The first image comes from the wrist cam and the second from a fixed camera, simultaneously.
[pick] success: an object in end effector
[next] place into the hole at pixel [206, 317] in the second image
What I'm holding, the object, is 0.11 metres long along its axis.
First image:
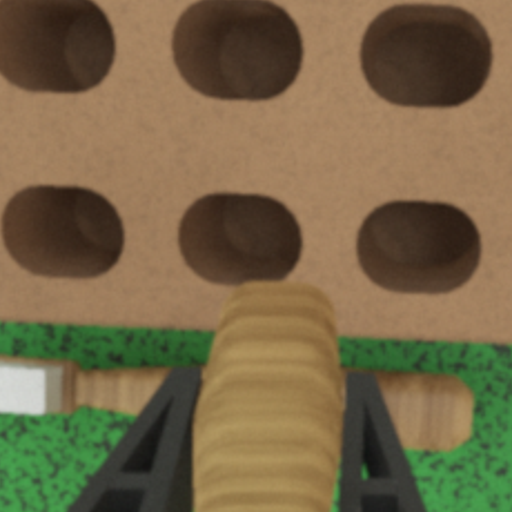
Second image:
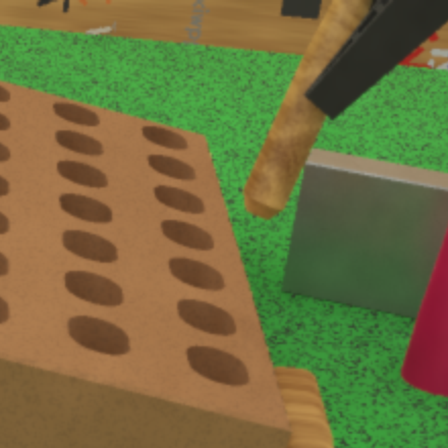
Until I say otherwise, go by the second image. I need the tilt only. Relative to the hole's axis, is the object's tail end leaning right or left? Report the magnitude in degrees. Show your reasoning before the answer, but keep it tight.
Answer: Leading end at (256, 213)
50 mm back along its center line: (338, 34)
If it were straight, that would be at (321, 32)
The difference has a component of 16.9 px right
At about 3.94 px/mm, that's 16.9 / 3.94 = 4.3 mm
Its tail end leans asin(4.3 / 50) = 5° that way, so its leading end points left
Final answer: 5° right
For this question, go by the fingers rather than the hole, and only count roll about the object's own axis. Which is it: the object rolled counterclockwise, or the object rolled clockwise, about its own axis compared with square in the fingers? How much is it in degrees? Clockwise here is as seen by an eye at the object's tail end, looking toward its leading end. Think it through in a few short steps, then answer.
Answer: Across its leading end, its midline runs from (246, 209) to (267, 217)
Square in the fingers, that would run from (246, 209) to (267, 217)
So it's rolled about 0°
Final answer: 0°
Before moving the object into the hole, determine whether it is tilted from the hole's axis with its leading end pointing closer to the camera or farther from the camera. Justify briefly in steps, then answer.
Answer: If it were straight, the object would be seen about 73° from end-on
It's seen about 83° from end-on
Its tail end leans 83 - 73 = 10° farther from the camera, so its leading end points closer to the camera
Final answer: closer
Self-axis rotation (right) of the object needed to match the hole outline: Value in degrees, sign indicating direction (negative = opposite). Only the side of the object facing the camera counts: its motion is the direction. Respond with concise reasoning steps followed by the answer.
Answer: Across its leading end, its midline runs from (246, 209) to (267, 217)
Matched to the hole, that would run from (246, 209) to (267, 217)
So it's rolled about 0°
Final answer: 0
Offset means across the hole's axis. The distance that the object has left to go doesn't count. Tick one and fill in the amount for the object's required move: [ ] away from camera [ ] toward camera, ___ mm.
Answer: Toward camera, 12.6 mm
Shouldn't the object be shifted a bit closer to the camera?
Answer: Yes
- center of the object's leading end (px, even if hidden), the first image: (279, 308)
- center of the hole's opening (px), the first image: (240, 240)
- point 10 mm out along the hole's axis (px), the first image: (227, 247)
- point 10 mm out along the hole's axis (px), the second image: (218, 283)
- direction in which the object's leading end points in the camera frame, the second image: [-0.37, 0.88, 0.31]
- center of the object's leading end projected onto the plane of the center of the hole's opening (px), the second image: (224, 306)
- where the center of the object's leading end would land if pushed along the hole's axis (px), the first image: (306, 278)
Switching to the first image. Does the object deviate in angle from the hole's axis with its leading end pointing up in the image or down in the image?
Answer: up
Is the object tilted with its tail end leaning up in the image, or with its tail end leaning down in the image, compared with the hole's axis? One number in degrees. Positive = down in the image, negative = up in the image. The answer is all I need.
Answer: 7
